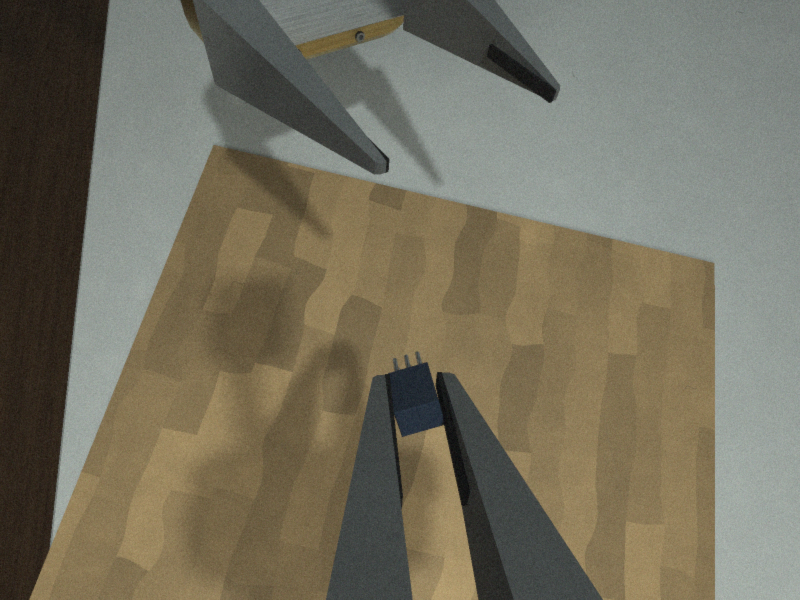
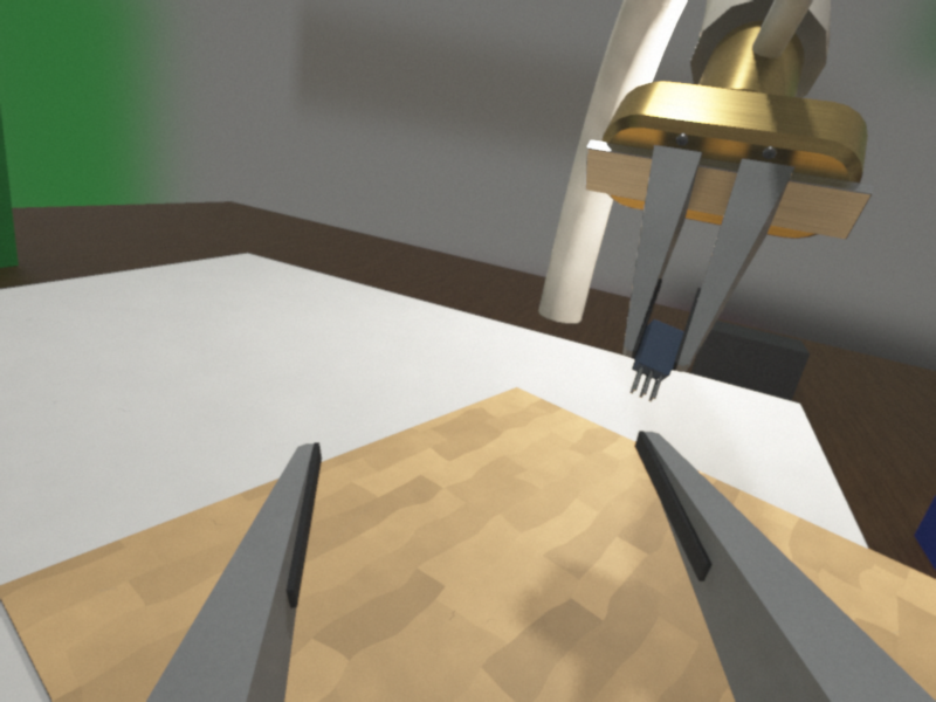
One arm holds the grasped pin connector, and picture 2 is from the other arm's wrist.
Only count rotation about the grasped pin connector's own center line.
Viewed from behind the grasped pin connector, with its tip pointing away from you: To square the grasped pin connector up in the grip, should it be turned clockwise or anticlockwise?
Clockwise
